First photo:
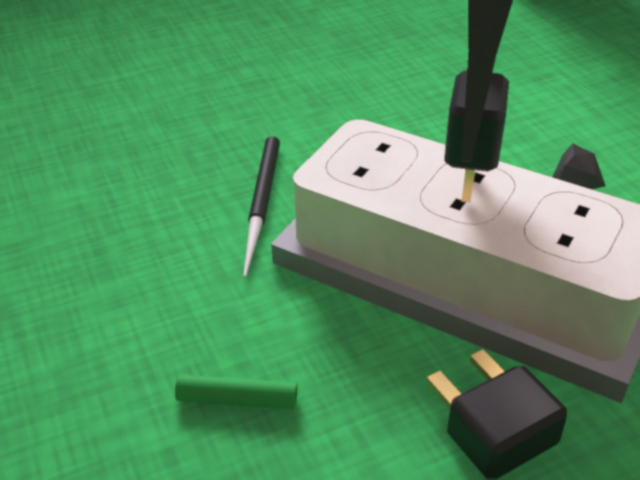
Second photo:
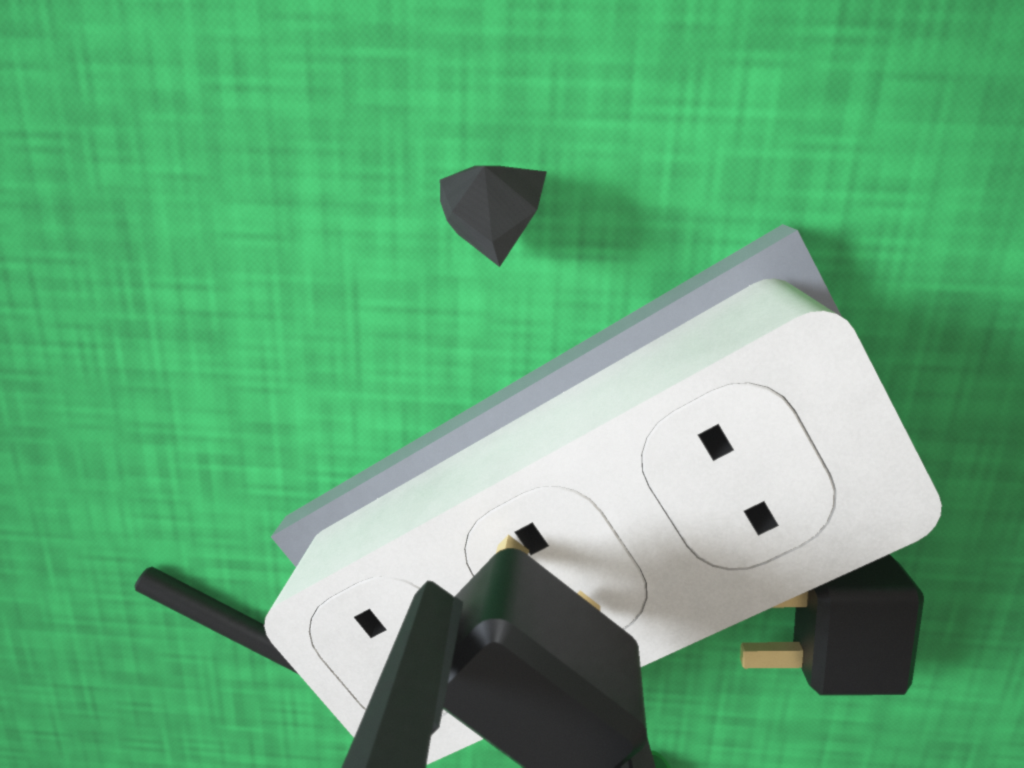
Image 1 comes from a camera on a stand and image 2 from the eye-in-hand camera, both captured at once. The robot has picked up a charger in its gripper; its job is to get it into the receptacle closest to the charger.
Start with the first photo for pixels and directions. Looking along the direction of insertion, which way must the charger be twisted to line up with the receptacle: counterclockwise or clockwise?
clockwise

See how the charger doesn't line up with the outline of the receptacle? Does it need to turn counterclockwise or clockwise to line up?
clockwise

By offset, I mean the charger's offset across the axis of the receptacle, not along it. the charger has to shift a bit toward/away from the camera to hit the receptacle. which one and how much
toward, 1.9 mm

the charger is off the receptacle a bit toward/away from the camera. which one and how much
away, 1.9 mm

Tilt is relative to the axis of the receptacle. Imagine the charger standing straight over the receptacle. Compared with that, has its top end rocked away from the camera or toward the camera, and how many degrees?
Away from the camera, 3 degrees.

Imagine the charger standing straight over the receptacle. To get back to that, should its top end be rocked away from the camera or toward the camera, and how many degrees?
Toward the camera, 3 degrees.
